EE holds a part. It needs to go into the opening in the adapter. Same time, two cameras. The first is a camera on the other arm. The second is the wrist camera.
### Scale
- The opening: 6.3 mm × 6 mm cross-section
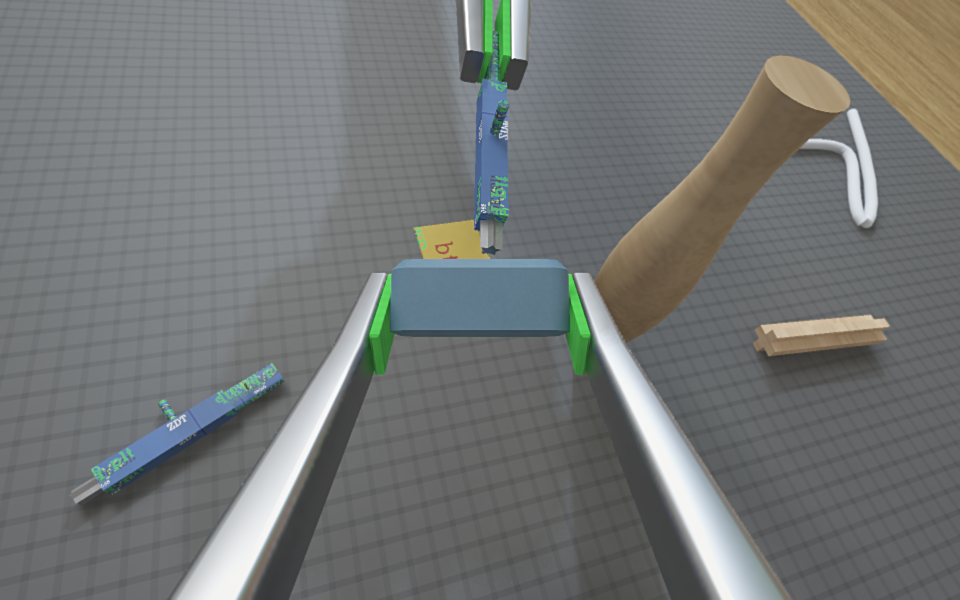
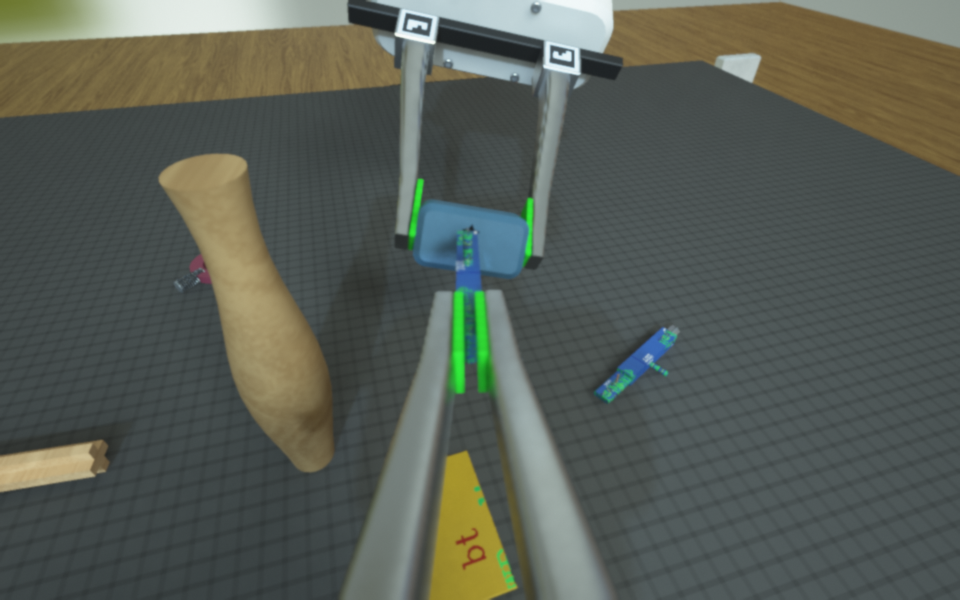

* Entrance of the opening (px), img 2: [470, 233]
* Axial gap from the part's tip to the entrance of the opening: 3.3 mm
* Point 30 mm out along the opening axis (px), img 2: [478, 249]
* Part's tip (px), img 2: [467, 234]
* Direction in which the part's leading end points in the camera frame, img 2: [-0.03, -0.51, 0.86]
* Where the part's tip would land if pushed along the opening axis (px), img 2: [466, 232]
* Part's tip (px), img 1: [490, 250]
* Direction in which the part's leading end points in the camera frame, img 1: [-0.01, 0.93, -0.38]
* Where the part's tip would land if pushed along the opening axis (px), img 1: [490, 264]
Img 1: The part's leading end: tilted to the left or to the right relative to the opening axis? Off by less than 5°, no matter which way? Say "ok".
ok
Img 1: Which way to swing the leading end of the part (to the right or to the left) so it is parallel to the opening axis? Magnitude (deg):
0°
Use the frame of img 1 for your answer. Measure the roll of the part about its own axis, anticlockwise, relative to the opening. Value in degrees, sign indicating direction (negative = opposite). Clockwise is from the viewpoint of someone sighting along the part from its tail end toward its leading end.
12
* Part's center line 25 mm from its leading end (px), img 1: [490, 163]
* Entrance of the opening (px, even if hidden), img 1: [484, 264]
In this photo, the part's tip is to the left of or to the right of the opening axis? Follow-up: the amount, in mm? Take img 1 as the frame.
1.4 mm right
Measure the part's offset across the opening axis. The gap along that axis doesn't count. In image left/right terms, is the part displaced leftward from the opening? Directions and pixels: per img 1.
No
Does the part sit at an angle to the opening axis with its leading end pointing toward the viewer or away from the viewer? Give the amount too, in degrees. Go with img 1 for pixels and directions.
14° toward
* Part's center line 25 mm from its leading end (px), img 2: [468, 266]
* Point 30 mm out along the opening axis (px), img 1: [484, 143]
